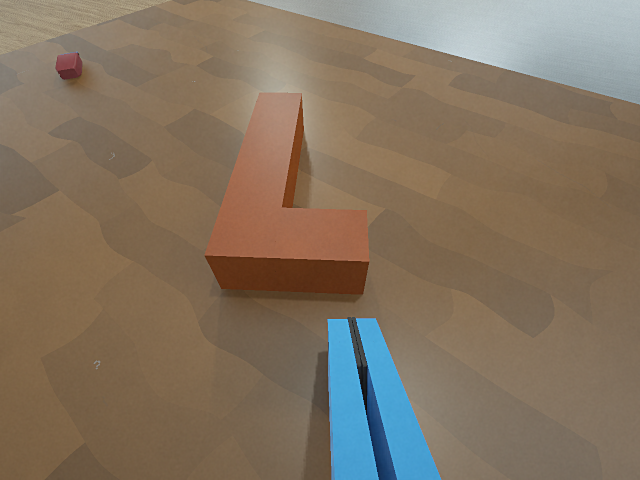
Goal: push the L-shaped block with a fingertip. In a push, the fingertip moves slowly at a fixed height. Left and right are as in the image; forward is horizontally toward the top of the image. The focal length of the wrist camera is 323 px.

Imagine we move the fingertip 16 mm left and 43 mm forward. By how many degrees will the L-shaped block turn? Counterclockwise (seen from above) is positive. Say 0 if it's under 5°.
0
